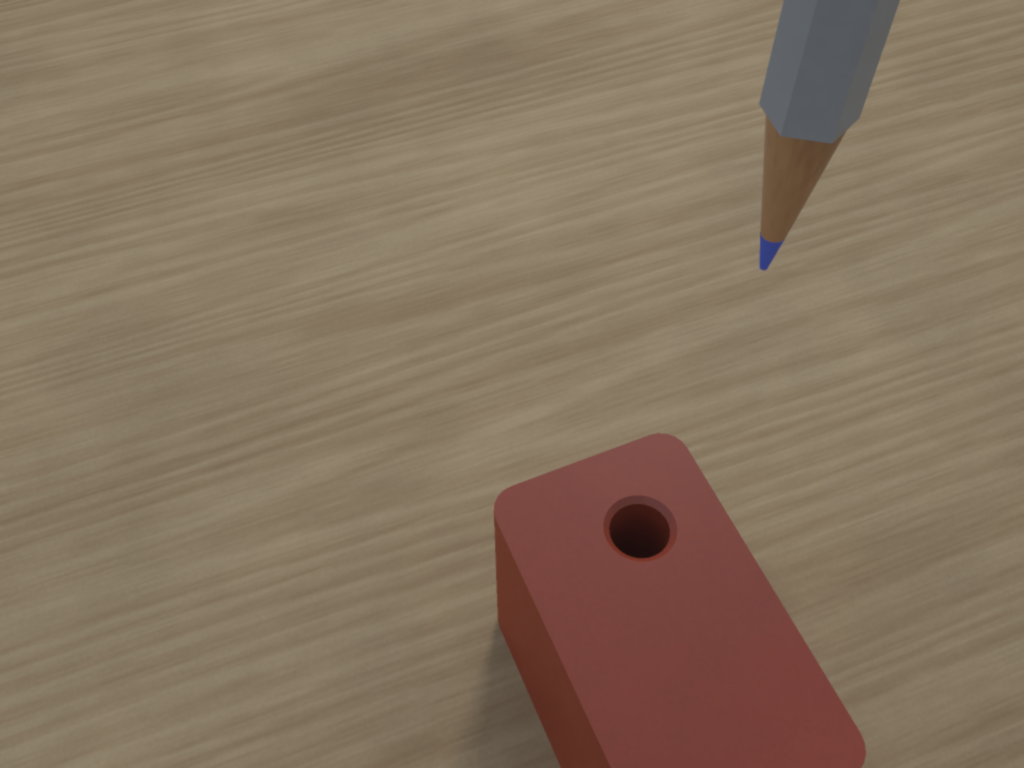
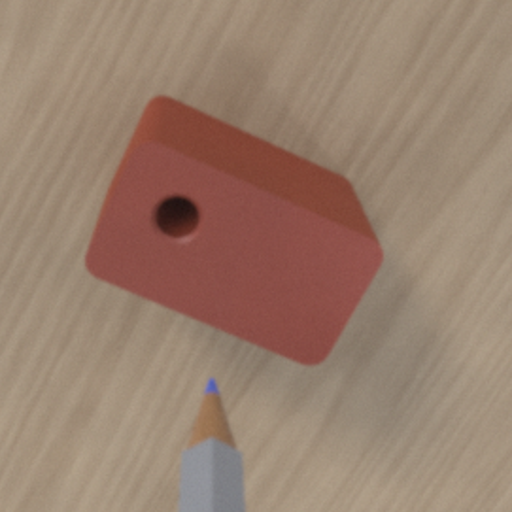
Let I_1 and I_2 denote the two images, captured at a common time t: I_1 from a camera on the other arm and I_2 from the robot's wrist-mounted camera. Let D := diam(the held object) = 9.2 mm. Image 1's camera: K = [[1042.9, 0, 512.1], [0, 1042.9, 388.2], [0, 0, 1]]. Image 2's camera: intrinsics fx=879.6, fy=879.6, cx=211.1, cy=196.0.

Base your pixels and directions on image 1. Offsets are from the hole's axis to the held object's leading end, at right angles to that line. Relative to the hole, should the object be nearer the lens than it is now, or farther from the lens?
Farther
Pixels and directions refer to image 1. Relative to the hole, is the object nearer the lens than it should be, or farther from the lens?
Nearer
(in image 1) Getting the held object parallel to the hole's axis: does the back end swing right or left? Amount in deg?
0°
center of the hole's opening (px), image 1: [640, 527]
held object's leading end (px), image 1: [763, 267]
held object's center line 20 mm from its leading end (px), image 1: [804, 124]
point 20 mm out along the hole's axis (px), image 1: [653, 467]
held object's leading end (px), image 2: [211, 380]
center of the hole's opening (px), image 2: [177, 219]
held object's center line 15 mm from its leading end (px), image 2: [211, 437]
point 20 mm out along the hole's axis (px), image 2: [173, 252]
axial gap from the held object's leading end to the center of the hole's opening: 71 mm
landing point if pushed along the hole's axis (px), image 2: [211, 217]
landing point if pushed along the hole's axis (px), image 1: [679, 555]
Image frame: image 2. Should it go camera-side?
No.
